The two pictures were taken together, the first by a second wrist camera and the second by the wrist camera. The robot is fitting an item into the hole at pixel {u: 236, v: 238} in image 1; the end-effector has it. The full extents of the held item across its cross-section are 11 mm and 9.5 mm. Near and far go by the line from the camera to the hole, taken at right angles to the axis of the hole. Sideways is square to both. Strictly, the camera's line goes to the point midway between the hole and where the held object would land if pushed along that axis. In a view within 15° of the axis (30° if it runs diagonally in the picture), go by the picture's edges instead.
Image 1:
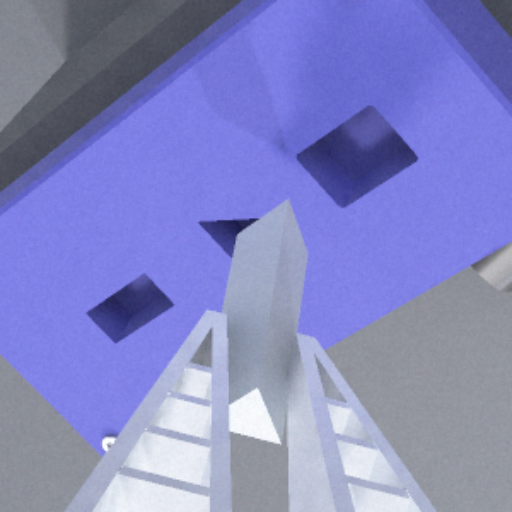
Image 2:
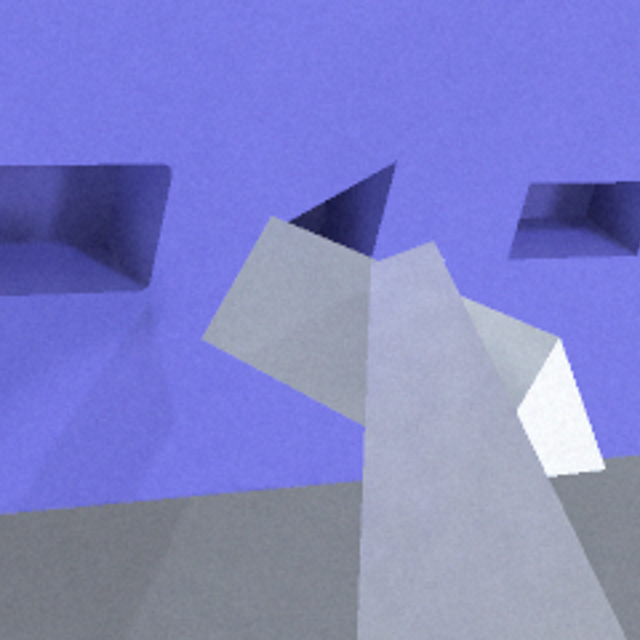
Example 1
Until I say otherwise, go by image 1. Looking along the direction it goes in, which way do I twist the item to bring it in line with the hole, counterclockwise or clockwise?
Twist it 31.2° clockwise.
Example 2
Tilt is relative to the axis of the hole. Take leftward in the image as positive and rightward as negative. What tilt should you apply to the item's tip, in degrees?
-11.7°
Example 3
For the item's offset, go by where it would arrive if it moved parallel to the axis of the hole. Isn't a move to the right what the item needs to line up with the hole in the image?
No
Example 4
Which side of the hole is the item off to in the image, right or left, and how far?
Right, 5.0 mm
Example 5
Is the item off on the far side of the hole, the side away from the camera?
No
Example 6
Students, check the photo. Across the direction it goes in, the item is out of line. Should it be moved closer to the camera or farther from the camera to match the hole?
Farther
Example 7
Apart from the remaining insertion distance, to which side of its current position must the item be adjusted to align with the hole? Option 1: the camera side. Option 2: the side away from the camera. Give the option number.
2
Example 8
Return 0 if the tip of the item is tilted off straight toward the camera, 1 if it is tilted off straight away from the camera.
0
